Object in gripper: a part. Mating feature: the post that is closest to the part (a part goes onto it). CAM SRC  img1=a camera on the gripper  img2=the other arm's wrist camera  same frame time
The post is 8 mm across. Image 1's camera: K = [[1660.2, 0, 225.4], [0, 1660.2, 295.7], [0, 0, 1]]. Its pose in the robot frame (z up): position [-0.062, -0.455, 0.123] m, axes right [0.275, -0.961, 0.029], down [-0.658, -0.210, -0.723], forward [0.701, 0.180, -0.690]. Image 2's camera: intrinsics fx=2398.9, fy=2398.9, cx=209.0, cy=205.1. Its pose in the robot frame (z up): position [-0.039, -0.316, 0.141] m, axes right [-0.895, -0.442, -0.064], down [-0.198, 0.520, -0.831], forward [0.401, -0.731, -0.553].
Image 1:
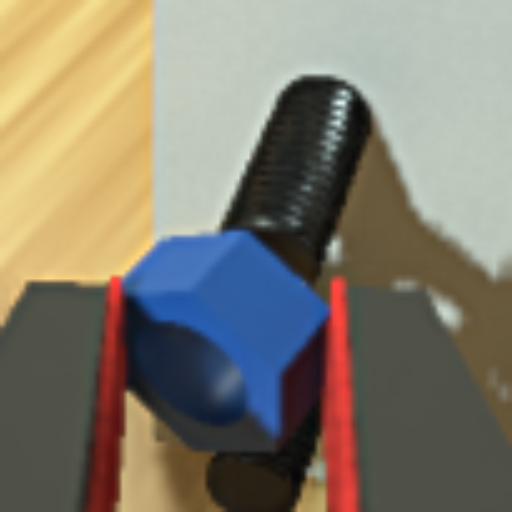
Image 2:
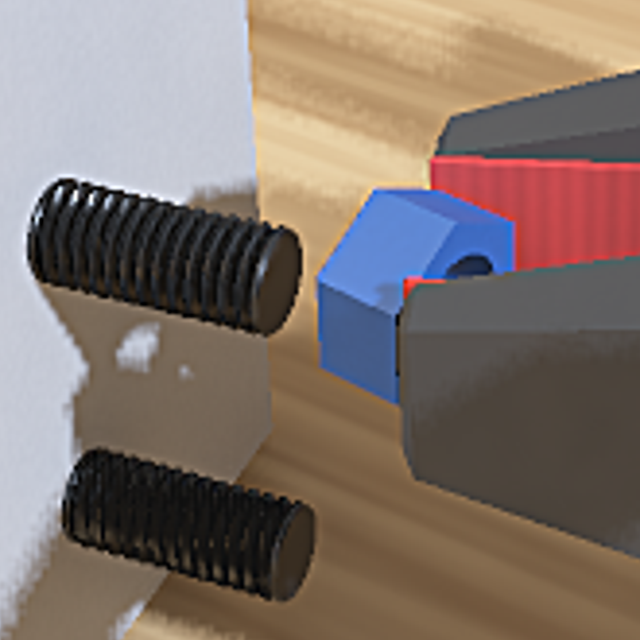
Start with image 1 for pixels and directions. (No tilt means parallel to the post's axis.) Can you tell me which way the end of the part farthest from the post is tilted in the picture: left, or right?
Left
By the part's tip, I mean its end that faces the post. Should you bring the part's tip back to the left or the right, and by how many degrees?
The left, 14.9°
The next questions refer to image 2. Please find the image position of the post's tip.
[281, 283]
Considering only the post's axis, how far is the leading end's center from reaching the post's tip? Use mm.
6.9 mm
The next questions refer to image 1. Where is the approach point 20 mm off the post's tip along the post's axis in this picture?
[180, 473]
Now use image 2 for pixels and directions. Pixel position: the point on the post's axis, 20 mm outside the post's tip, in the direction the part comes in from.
[557, 347]
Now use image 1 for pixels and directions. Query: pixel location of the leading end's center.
[246, 311]
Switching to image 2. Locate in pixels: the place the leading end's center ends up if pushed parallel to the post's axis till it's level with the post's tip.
[283, 255]
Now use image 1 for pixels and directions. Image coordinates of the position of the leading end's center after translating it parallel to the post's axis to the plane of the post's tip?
[273, 244]
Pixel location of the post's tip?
[264, 264]
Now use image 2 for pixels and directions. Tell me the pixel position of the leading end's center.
[375, 276]
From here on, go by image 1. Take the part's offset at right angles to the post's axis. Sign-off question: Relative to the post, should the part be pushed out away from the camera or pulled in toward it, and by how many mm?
Out away from the camera, 2.1 mm
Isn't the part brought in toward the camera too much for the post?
Yes
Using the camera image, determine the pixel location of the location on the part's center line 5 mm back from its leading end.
[206, 357]
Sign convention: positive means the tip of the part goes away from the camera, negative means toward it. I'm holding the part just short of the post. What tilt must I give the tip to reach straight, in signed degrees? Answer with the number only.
4.7
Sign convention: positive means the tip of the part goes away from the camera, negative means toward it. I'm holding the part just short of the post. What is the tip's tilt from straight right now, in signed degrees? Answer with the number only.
-4.7
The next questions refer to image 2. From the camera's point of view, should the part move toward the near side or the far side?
Toward the far side.
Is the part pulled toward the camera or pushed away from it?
pulled
